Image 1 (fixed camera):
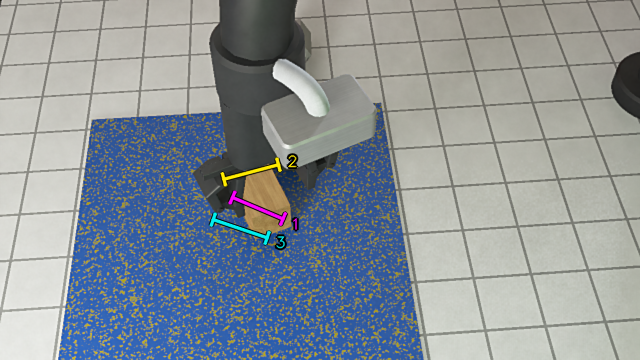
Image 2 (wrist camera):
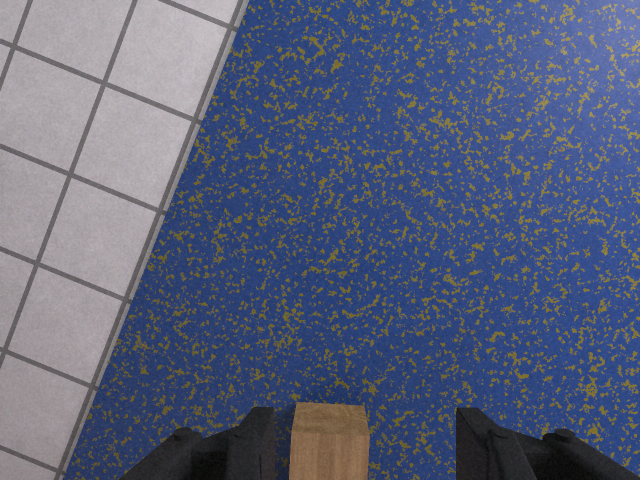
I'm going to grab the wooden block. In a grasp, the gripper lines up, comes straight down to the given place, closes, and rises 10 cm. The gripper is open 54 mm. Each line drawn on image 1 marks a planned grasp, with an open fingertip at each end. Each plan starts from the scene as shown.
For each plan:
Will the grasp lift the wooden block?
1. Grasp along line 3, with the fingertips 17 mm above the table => No.
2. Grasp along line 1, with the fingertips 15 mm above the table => No.
